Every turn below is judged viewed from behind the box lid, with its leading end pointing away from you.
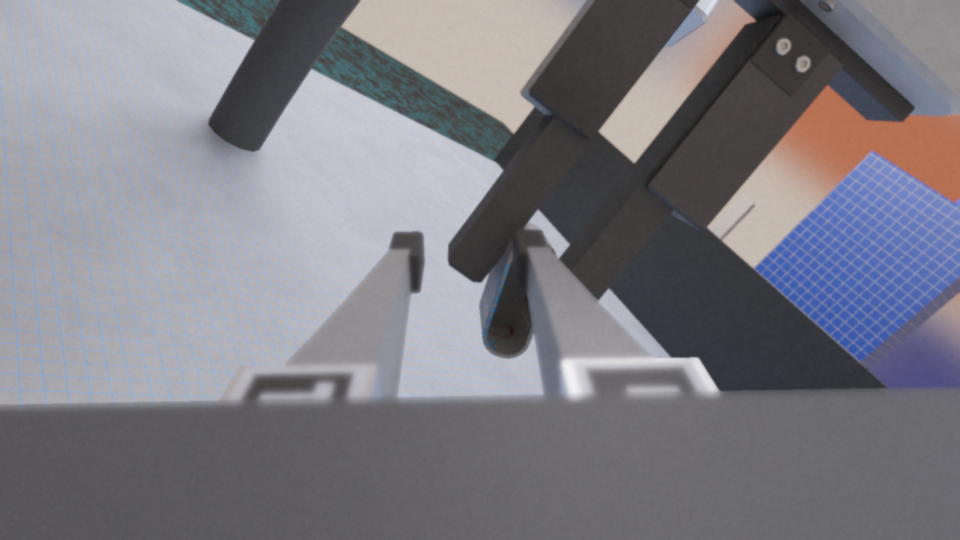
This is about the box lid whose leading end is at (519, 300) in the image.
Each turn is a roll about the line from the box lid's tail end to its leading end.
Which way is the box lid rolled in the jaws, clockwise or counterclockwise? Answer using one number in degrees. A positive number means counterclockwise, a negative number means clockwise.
-19
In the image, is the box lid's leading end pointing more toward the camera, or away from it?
Toward
